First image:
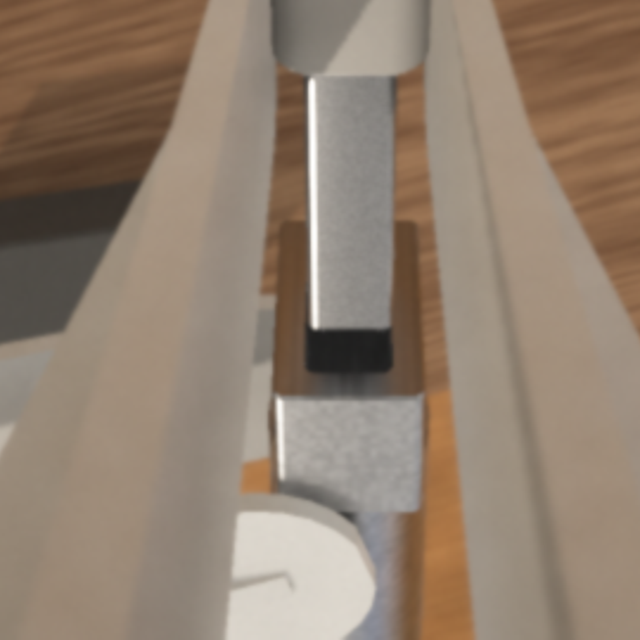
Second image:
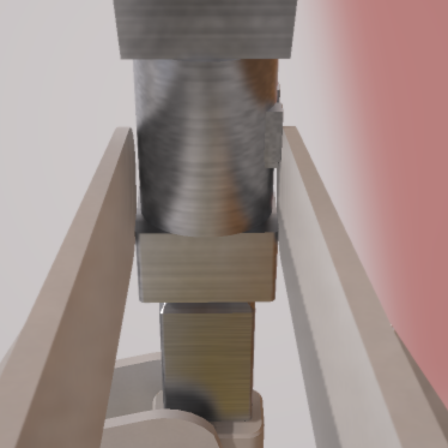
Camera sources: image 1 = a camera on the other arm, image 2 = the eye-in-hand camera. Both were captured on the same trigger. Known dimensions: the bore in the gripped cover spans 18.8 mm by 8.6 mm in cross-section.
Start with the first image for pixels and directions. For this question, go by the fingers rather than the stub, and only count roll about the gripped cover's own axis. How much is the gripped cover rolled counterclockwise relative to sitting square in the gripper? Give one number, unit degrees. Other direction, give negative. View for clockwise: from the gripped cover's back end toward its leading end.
0

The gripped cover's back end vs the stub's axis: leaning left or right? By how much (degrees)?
0°

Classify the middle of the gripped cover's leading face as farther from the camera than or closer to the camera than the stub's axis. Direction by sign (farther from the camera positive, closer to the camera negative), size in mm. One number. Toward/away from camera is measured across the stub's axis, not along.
0

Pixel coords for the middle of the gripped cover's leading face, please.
[348, 302]

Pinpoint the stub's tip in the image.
[350, 271]

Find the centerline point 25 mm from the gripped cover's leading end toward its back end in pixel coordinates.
[348, 470]

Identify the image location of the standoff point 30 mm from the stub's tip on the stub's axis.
[350, 475]

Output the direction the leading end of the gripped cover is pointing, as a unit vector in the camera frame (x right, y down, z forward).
[0.00, -0.84, -0.55]

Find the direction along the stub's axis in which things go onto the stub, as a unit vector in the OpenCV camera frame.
[0.00, -0.84, -0.55]

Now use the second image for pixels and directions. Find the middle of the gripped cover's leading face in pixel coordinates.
[207, 276]

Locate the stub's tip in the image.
[207, 292]

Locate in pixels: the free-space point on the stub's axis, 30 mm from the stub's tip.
[206, 162]

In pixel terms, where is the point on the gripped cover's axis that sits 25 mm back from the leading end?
[206, 166]

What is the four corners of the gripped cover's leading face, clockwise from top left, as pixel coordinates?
[143, 251], [270, 250], [275, 302], [138, 304]

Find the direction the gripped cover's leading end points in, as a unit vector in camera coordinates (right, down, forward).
[0.00, 0.85, 0.53]

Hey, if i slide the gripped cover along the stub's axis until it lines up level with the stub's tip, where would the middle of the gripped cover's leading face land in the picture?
[207, 293]

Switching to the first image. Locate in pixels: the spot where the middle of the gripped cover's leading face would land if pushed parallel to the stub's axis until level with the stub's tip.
[348, 271]

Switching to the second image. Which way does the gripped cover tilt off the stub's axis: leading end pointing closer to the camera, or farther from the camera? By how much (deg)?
0°
